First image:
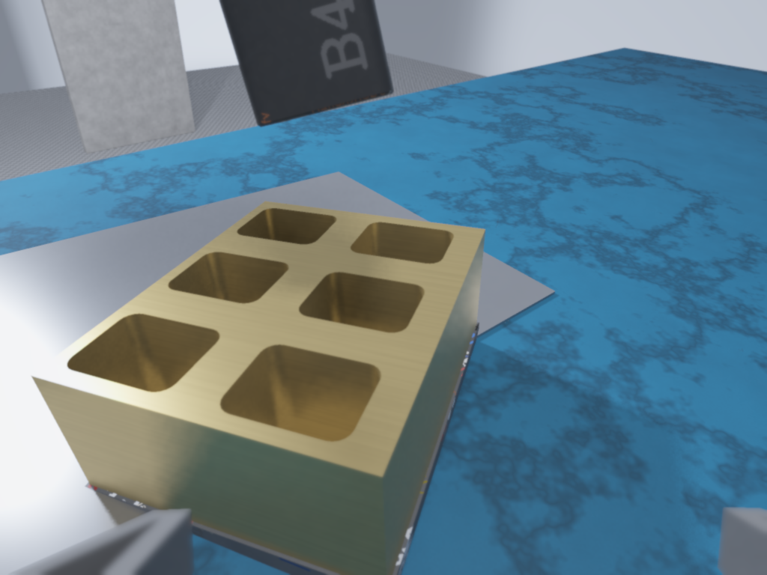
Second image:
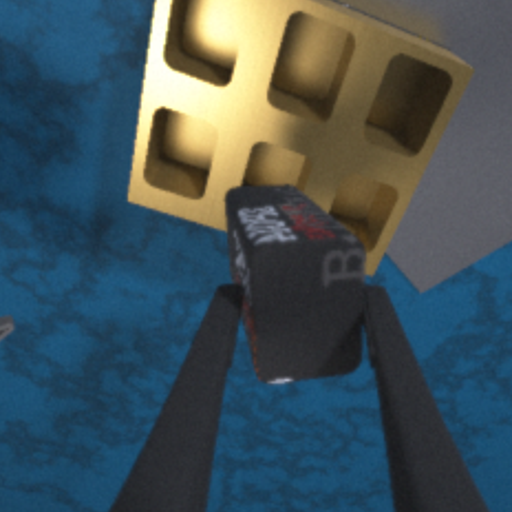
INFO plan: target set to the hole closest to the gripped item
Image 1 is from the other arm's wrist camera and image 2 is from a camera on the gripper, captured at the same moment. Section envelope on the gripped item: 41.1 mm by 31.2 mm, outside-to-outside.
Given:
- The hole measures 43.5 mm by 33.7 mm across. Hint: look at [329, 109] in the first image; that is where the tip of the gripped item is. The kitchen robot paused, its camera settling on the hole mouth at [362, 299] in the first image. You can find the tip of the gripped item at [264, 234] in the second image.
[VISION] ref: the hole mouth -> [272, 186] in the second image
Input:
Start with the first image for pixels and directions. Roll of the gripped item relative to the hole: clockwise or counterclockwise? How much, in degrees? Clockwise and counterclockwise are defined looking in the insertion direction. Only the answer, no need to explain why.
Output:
19° counterclockwise

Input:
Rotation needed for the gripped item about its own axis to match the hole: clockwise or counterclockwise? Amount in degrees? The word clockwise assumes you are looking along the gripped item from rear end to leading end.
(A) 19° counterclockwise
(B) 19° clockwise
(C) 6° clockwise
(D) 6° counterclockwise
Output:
B

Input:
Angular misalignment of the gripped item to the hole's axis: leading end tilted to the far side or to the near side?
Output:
near side

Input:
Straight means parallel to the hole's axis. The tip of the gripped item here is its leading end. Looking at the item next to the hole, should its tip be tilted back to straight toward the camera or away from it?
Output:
Its tip should be tilted back away from the camera.

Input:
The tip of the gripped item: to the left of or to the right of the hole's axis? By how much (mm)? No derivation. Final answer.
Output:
7 mm left

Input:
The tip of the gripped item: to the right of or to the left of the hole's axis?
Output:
left

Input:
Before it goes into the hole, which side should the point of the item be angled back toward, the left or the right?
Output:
It should be angled back toward the left.
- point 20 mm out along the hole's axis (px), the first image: [360, 254]
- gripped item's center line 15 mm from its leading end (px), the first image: [316, 58]
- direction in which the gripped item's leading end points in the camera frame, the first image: [0.23, 0.91, 0.34]
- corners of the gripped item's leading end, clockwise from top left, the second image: [225, 188], [297, 185], [299, 276], [232, 282]
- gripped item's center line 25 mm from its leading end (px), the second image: [273, 251]
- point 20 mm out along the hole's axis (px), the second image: [271, 201]
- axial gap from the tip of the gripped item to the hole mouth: 72 mm
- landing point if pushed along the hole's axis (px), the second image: [272, 174]
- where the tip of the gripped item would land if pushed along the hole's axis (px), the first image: [344, 299]

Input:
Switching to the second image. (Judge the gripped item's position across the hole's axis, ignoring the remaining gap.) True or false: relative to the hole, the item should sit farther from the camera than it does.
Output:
True

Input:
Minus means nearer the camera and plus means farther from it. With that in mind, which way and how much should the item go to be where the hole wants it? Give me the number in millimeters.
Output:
+7 mm

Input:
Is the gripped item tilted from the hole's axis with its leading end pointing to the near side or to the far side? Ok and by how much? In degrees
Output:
14° to the far side
